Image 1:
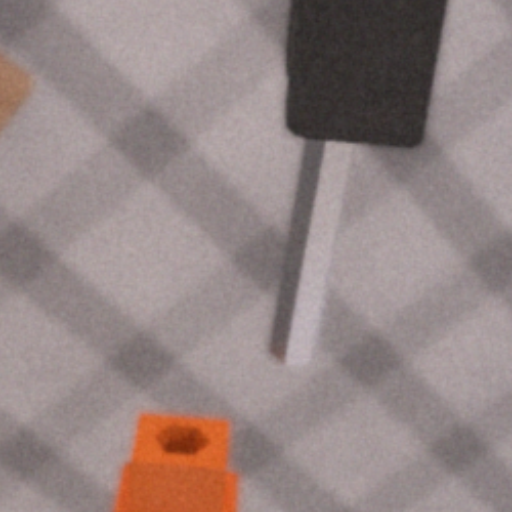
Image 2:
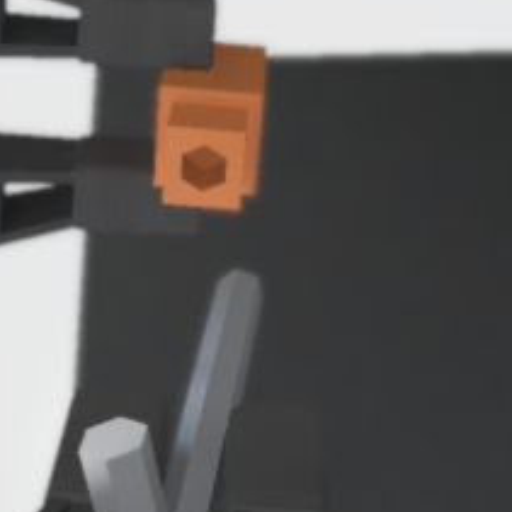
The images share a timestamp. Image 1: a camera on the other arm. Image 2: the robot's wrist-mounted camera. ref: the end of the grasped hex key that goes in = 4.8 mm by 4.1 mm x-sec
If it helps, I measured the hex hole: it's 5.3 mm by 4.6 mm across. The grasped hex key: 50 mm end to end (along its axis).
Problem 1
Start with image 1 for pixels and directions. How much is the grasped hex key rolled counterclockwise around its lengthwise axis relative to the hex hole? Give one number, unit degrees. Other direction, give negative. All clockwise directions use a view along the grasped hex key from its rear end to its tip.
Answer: +13

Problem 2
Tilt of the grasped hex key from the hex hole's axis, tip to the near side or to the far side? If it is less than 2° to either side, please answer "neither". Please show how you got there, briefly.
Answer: Tip at [290, 354]
20 mm back along its center line: [327, 162]
If it were straight, that would be at [316, 153]
The difference has a component of 6.3 px to the near side
At about 4.21 px/mm, that's 6.3 / 4.21 = 1.5 mm
Its rear end leans asin(1.5 / 20) = 4° that way, so its tip points to the far side
So: Far side

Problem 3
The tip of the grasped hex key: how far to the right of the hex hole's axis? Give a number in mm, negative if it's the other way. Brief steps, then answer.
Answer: Tip at [290, 354], hex hole at [181, 439]
Gap along the axis ≈ 7.4 mm
Pushed straight in, it lands at [282, 419]
Its miss has a component of 98.3 px right
Scale that way ≈ 10.5 px/mm
Offset = 98.3 / 10.5 = 9.4 mm
So: +9.4

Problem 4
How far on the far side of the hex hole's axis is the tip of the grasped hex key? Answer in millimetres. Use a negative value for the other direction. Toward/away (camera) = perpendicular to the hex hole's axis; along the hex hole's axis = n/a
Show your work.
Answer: Image 1: tip at [290, 354], hex hole at [181, 439]
Image 2: tip at [240, 287], hex hole at [203, 168]
Let g be the gap along the axis, d the offset away from image 1's camera, and s the offset to the right in image 1
s ≈ 9.4 mm
In image 1 it looks 8.7 mm out along the axis: 0.82 g + 0.57 d - 0.03 s = 8.7
In image 2 it looks 5.6 mm across the axis (right is positive): 1.0 d + 0.06 s = 5.6
Solving: g = 7.5 mm, d = 5.0 mm
So: +5.0

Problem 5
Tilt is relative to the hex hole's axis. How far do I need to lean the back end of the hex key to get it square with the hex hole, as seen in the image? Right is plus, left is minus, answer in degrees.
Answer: -3°
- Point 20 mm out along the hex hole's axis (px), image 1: [196, 245]
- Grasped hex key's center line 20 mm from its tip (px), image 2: [213, 402]
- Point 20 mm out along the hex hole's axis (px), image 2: [188, 257]
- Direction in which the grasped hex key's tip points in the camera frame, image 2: [0.06, -0.46, 0.88]
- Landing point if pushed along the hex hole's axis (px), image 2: [243, 254]
